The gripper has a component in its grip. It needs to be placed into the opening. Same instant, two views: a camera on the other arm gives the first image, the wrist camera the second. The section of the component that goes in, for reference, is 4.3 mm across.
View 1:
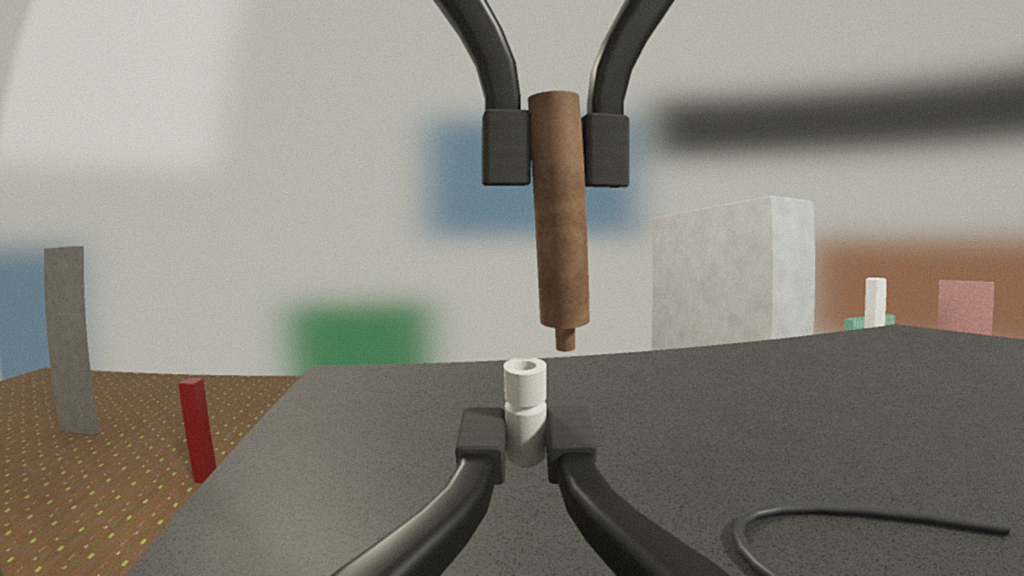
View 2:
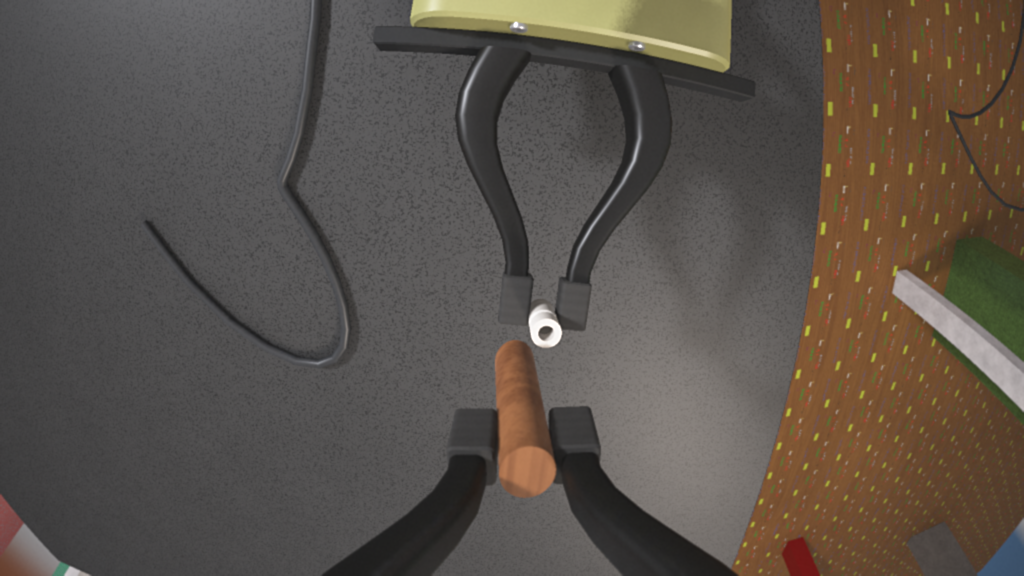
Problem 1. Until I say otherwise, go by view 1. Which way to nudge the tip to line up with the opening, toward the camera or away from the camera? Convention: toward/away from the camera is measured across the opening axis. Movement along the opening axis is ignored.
toward

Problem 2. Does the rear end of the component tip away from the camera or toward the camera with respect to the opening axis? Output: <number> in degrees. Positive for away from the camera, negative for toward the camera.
4

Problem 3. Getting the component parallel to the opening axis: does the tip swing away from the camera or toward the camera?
away

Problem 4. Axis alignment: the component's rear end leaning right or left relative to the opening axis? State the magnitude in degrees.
left, 2 degrees

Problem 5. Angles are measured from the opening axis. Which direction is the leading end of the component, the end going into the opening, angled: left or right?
right

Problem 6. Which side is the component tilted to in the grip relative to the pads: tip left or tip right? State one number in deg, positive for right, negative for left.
3

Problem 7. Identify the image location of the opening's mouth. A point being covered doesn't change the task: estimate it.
(525, 365)

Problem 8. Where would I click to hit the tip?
(565, 348)

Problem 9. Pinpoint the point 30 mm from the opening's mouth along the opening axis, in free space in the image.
(522, 215)

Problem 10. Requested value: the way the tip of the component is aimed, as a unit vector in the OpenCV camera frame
[0.06, 0.98, 0.18]

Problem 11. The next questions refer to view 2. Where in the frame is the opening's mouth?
(546, 333)

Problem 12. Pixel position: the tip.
(513, 351)

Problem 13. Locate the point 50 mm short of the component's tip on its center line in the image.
(526, 465)

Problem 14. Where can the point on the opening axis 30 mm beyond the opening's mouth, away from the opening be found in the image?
(558, 377)

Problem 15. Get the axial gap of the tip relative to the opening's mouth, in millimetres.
1.0 mm

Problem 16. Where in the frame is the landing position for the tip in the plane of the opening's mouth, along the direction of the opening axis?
(513, 350)

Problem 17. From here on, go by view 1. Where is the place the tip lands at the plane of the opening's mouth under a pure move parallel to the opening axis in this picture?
(565, 353)

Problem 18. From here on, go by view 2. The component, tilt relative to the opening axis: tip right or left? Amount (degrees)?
left, 1 degree

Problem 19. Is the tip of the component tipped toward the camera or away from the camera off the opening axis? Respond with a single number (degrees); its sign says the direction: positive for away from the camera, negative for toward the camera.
-5

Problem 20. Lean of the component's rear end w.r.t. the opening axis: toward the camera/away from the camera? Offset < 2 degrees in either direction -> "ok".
away

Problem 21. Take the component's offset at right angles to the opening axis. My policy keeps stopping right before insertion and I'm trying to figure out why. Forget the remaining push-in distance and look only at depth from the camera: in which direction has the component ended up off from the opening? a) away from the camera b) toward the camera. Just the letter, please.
a

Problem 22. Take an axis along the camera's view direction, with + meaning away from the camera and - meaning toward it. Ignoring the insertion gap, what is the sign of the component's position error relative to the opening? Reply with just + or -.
+
